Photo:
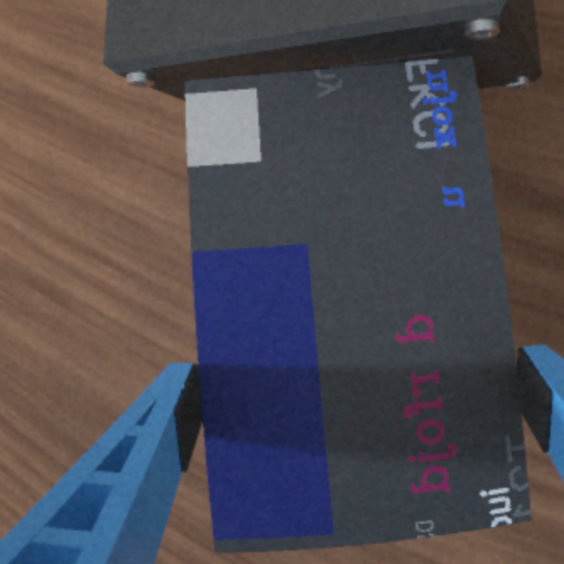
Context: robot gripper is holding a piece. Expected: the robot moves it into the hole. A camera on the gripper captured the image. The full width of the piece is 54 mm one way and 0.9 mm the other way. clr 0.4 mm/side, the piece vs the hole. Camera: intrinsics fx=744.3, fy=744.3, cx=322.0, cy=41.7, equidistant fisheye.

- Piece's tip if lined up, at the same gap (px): x=316, y=78
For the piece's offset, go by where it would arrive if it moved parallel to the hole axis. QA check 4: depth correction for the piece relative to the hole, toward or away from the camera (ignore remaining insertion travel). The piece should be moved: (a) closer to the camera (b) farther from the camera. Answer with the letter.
b
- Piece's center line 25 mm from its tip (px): x=342, y=201
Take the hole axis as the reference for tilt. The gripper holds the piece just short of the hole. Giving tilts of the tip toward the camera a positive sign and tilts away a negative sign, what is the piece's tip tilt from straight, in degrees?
-5°
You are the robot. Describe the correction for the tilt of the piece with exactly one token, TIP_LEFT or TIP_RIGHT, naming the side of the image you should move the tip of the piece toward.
TIP_RIGHT
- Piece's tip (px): x=329, y=68
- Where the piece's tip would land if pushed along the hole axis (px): x=329, y=59
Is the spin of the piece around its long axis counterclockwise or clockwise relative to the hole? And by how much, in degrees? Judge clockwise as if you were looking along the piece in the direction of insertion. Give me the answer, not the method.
22° clockwise
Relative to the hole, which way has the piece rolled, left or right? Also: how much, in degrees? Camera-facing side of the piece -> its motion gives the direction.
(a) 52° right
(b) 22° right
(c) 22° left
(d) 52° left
b
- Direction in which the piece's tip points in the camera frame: [-0.09, -0.92, 0.38]
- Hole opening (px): x=316, y=69
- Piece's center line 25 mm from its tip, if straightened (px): x=333, y=203
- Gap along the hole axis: 1.8 mm
